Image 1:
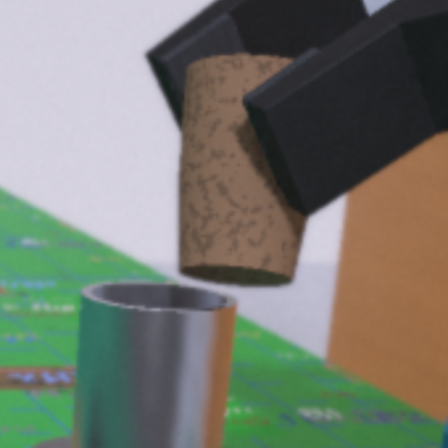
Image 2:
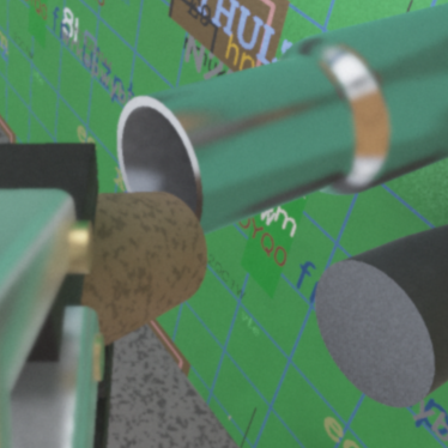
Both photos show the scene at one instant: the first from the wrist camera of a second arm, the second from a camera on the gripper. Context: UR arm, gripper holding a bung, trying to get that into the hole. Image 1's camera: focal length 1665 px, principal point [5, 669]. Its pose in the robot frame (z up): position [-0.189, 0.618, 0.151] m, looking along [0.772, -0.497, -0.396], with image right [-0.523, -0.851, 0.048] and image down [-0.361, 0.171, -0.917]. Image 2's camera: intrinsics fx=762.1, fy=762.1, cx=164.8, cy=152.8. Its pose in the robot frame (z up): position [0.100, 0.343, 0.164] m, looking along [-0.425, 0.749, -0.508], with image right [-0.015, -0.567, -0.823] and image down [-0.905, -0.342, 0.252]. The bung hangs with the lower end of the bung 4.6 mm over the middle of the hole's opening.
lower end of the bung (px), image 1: [235, 276]
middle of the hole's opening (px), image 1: [158, 295]
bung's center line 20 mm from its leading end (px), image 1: [249, 155]
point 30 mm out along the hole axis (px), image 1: [174, 111]
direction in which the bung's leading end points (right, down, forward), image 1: [-0.11, 0.99, 0.07]
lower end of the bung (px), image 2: [162, 247]
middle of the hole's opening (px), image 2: [156, 170]
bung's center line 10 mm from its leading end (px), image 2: [121, 259]
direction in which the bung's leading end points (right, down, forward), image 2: [0.65, -0.09, 0.75]
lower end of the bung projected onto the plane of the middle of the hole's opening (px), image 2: [184, 239]
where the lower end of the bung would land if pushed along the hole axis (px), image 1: [232, 303]

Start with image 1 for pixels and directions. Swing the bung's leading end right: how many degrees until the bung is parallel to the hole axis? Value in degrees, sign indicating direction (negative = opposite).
1

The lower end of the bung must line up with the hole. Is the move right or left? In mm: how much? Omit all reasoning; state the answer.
12.6 mm left

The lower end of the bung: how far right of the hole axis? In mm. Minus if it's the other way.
12.6

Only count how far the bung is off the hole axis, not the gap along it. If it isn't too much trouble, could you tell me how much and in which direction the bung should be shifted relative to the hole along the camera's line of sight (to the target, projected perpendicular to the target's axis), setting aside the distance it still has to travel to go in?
2.8 mm away from the camera

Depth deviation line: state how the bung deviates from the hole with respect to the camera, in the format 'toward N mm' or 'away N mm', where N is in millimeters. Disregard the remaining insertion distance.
toward 2.8 mm

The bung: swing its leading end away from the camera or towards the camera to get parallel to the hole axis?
away

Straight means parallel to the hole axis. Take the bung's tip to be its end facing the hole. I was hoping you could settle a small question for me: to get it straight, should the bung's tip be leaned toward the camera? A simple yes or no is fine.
No

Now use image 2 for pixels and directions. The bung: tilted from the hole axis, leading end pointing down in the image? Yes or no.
yes
